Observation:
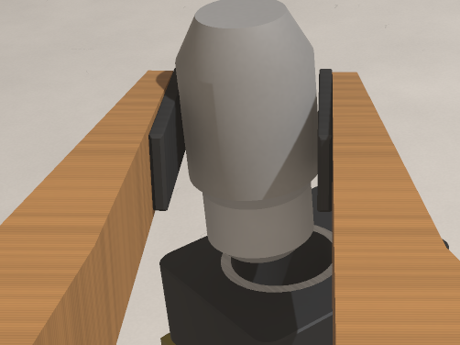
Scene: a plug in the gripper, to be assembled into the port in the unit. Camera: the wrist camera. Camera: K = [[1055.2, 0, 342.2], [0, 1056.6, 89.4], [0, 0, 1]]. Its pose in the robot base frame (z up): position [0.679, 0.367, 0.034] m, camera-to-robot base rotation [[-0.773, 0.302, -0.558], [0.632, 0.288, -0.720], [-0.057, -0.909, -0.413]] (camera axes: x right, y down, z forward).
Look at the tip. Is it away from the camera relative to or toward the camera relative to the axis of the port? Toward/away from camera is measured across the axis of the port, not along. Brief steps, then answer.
Tip at (262,242), port at (283,255)
Gap along the axis ≈ 6.2 mm
Pushed straight in, it lands at (265,273)
Its miss has a component of 16.1 px toward the camera
Scale that way ≈ 3.3 px/mm
Offset = 16.1 / 3.3 = 4.9 mm
Answer: toward
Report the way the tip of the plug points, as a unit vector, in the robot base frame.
[0.01, -0.01, -1.00]
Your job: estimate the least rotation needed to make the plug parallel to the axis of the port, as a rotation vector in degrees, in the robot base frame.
[0, 0, 0]
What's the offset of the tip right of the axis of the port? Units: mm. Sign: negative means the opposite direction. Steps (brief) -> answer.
Tip at (262,242), port at (283,255)
Gap along the axis ≈ 6.2 mm
Pushed straight in, it lands at (265,273)
Its miss has a component of 19.5 px left
Scale that way ≈ 5.93 px/mm
Offset = 19.5 / 5.93 = 3.3 mm
Answer: -3.3
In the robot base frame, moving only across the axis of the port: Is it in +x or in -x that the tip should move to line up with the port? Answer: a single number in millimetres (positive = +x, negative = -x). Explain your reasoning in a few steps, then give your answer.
Move right ≈ 3.3 mm, along [-0.84, 0.54, 0.00]
Move away from the camera ≈ 4.9 mm, along [-0.54, -0.84, 0.00]
x: 3.3 × -0.84 + 4.9 × -0.54 = -5.4 mm
Answer: -5.4
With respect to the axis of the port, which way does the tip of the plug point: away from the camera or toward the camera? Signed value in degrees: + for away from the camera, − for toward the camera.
0
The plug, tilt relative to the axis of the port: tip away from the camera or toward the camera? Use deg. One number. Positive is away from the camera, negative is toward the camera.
0
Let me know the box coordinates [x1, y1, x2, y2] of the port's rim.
[230, 227, 335, 285]
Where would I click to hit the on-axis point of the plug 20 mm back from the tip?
(252,133)
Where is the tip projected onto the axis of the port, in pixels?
(280,224)
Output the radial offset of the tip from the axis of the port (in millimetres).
5.9
